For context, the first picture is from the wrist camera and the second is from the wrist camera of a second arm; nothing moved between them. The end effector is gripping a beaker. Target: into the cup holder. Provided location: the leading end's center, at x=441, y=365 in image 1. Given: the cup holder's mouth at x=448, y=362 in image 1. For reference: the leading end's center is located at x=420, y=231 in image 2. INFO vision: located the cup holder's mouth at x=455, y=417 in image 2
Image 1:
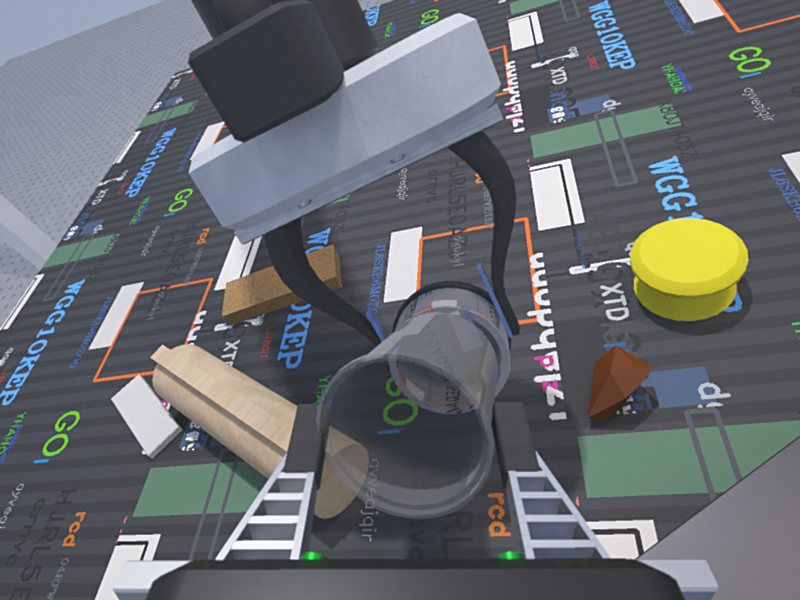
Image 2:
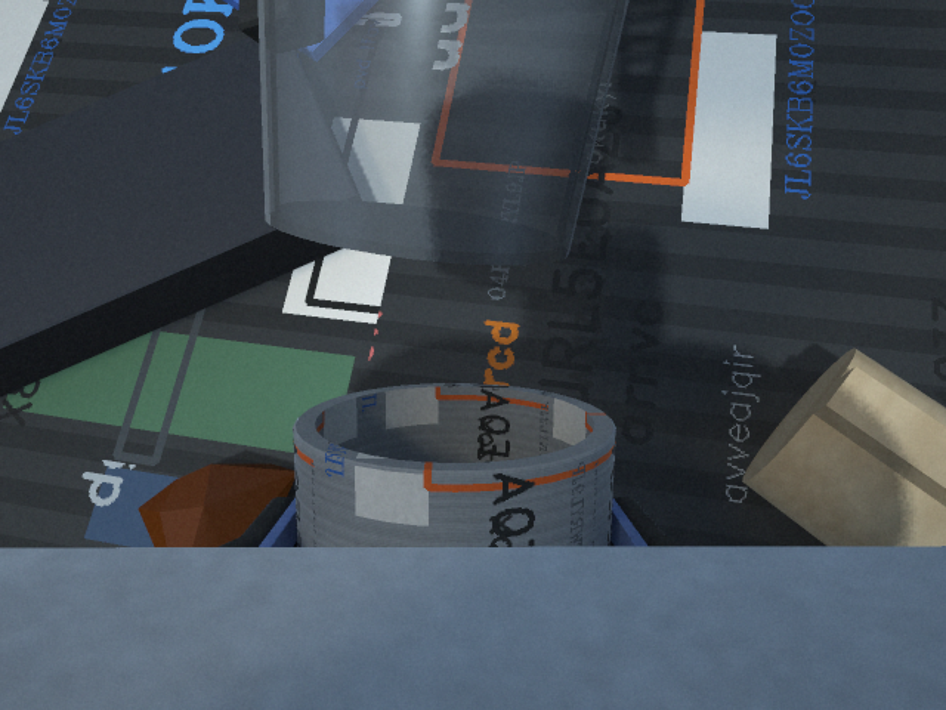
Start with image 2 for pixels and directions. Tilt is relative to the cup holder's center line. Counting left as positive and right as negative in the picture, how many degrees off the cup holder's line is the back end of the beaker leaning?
-6°

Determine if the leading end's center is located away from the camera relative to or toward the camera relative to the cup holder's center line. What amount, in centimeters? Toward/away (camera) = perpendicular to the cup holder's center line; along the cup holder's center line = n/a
toward, 1.24 cm

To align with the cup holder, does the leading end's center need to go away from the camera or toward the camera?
away

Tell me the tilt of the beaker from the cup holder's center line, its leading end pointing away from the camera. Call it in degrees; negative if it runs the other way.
8

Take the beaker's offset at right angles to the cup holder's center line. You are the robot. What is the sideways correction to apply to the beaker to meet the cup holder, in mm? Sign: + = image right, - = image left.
+4.6 mm

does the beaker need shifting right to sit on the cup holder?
yes

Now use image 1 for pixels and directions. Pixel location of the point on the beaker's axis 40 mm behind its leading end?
x=406, y=428

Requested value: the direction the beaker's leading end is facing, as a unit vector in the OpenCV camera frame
[0.29, -0.28, 0.91]

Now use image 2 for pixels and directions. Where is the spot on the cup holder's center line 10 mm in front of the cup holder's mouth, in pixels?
x=455, y=349

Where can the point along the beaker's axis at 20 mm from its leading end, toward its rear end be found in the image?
x=438, y=53

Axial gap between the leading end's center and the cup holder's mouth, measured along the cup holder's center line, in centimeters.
2.66 cm

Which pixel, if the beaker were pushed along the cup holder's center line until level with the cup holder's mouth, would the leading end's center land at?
x=421, y=443

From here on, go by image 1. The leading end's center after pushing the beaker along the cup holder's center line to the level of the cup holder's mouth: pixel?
x=445, y=330
